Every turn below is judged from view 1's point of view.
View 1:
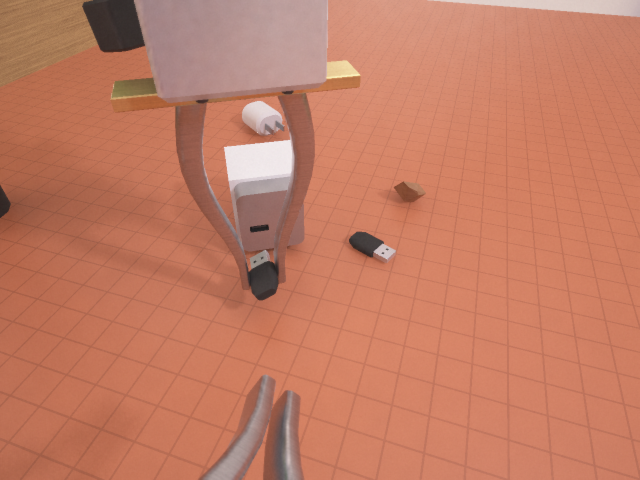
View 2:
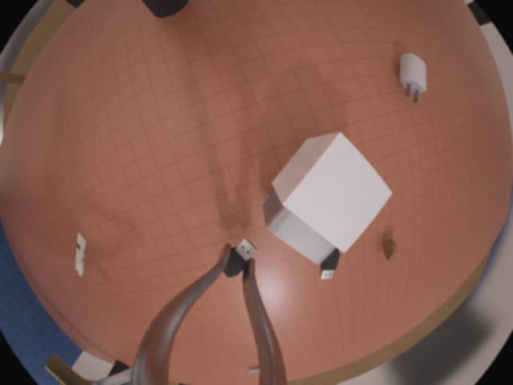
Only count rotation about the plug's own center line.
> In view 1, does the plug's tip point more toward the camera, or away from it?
Away
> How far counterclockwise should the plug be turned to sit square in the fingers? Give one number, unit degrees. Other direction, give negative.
-26.4
